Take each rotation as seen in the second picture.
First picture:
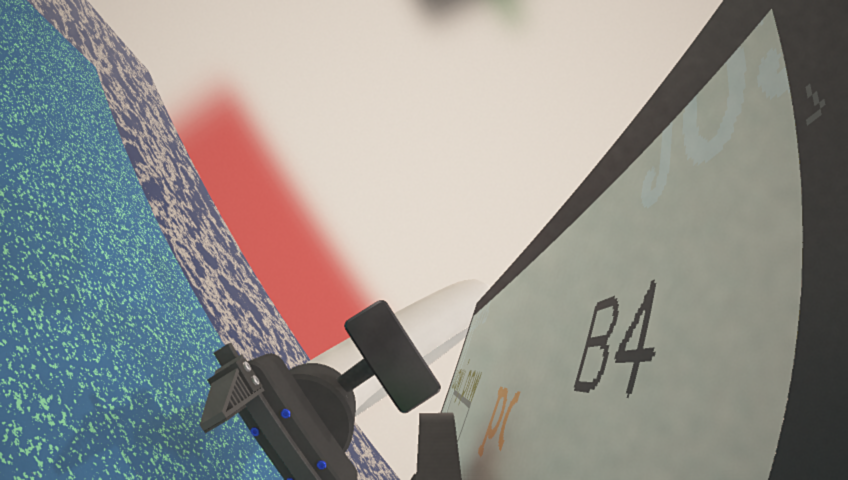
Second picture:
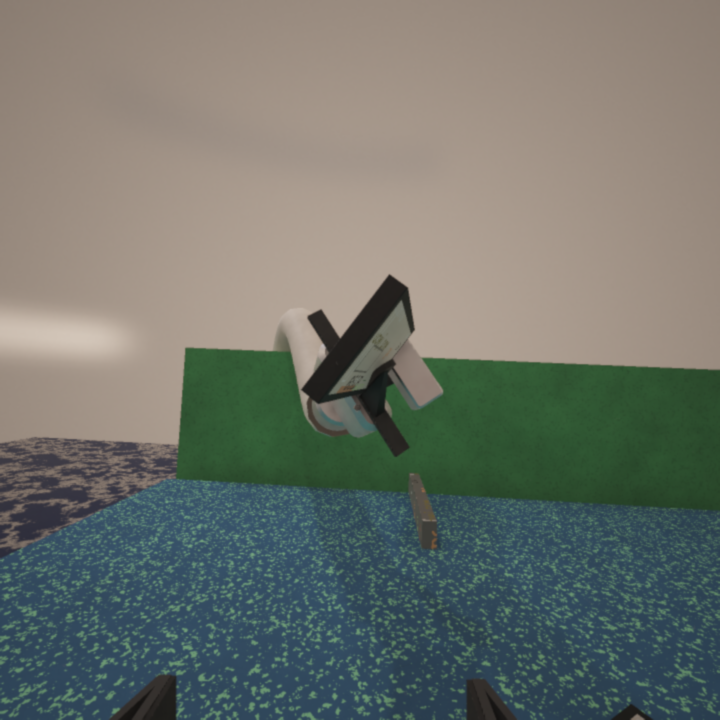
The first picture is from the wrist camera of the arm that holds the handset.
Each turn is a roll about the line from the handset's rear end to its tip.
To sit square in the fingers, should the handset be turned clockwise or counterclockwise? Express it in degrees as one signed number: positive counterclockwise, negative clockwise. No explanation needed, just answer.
-18.6
